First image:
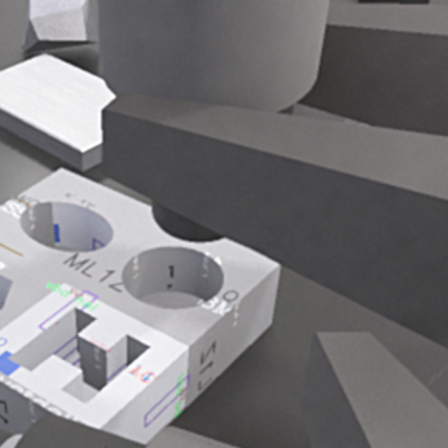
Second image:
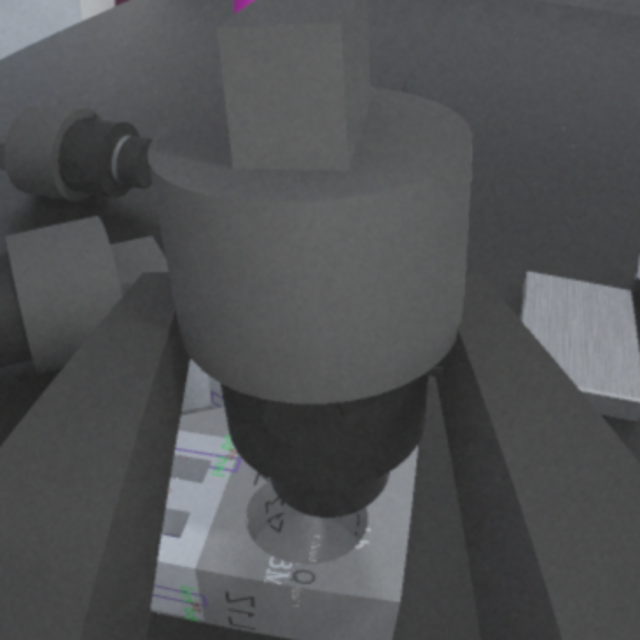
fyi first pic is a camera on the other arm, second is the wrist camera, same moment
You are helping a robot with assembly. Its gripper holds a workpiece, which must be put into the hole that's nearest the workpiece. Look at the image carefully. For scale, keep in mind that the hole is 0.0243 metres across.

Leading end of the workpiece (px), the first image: (199, 213)
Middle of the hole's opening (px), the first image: (172, 276)
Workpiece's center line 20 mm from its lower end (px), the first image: (203, 135)
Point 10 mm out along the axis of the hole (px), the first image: (174, 241)
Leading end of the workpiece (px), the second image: (329, 474)
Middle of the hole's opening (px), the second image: (306, 515)
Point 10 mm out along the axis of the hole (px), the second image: (307, 481)
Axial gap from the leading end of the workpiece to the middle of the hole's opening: 16 mm
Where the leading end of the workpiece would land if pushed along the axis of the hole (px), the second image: (326, 531)
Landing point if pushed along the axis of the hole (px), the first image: (194, 272)
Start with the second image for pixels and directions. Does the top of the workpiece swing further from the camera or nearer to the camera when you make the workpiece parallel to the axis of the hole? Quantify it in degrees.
1.3° further
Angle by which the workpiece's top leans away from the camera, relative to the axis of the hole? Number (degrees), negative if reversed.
-1.3
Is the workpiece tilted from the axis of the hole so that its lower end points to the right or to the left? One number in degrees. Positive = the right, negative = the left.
4.2
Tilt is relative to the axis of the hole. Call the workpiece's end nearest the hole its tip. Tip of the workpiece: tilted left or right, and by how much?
Right by 4.2°
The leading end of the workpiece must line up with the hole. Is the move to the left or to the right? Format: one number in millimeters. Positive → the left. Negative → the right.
4
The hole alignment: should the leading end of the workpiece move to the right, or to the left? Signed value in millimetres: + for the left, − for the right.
4
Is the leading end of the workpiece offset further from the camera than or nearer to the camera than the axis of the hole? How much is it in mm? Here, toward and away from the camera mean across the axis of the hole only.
4 mm nearer
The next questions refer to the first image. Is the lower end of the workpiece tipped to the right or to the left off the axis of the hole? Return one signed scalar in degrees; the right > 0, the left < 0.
0.6
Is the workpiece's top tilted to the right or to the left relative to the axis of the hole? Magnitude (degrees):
0.6° left
